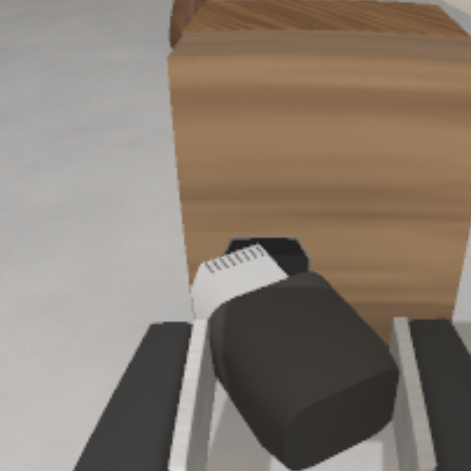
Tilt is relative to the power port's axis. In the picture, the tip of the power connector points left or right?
left
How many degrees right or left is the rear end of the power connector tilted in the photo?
30° right.
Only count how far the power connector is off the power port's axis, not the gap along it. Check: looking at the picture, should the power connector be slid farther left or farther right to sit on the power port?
Farther right
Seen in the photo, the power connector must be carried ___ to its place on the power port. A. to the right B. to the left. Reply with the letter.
A
